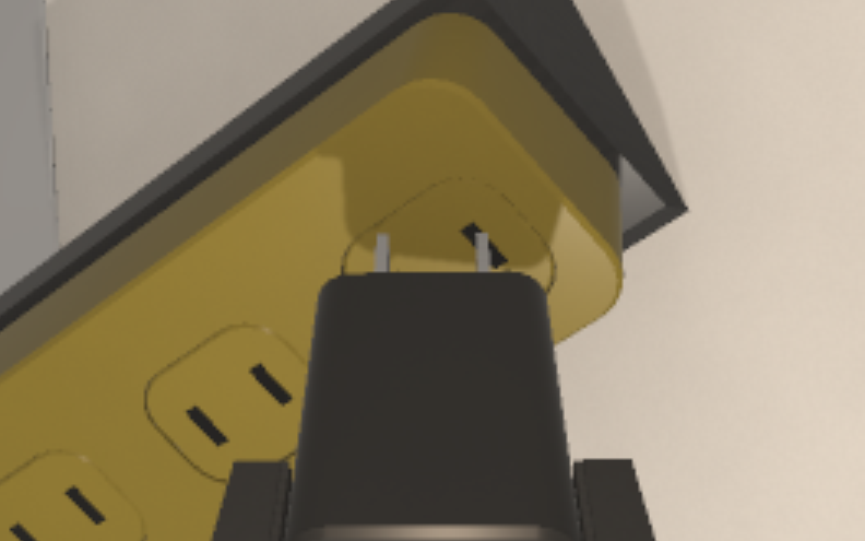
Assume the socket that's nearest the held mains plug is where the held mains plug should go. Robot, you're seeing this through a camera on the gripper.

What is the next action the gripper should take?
Tilt the held mains plug's back end 7° left, pivoting on its tip. Turn it 39° counterclockwise, as seen from its back end. Shift the held mains plug 2 mm right and 3 mm farther from the camera. Then guide it straight in.
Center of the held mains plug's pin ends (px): [432, 253]
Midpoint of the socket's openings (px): [446, 270]
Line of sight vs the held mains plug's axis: 34°
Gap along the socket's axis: 1 mm
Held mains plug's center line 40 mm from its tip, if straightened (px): [382, 491]
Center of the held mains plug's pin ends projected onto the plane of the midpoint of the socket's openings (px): [433, 248]
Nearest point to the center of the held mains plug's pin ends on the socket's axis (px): [445, 274]
